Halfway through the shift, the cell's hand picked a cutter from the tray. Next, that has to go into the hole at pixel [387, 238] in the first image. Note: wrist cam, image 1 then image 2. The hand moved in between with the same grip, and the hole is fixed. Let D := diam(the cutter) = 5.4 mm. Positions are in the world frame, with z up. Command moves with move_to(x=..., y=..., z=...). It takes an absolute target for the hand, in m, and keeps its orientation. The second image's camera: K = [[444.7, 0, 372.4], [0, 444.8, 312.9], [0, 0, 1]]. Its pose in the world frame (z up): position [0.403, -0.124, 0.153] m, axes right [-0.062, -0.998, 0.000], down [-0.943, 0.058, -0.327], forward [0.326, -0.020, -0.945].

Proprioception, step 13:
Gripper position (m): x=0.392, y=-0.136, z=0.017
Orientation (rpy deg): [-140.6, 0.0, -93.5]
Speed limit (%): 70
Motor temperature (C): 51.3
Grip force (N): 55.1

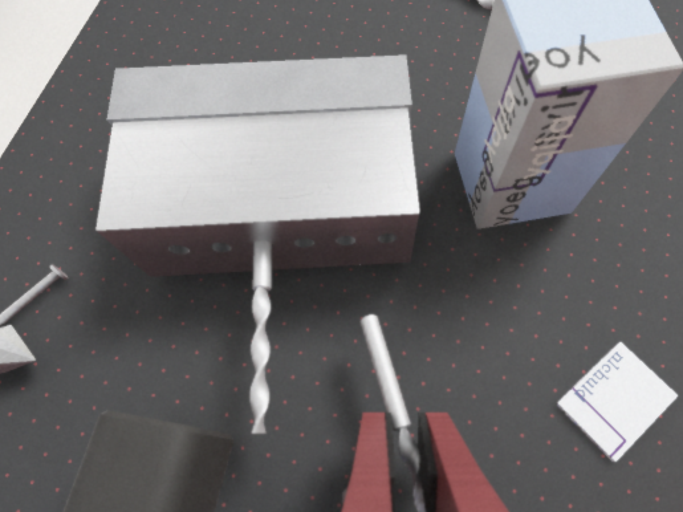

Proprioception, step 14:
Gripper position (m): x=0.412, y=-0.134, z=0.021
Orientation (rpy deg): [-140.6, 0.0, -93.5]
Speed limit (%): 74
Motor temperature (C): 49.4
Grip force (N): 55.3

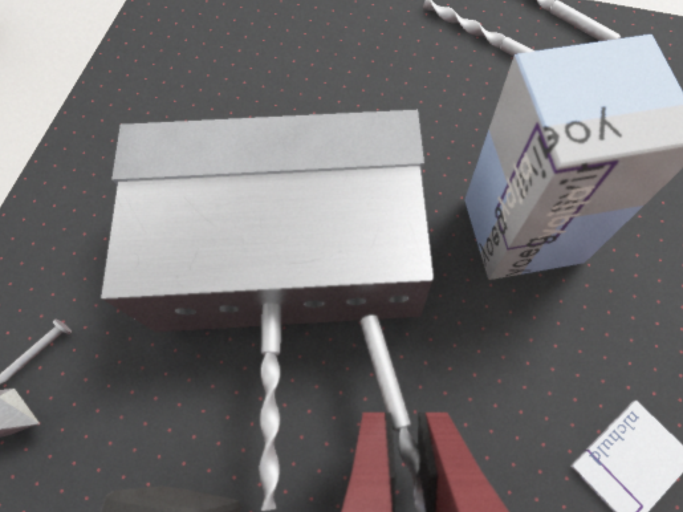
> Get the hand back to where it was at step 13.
move_to(x=0.392, y=-0.136, z=0.017)
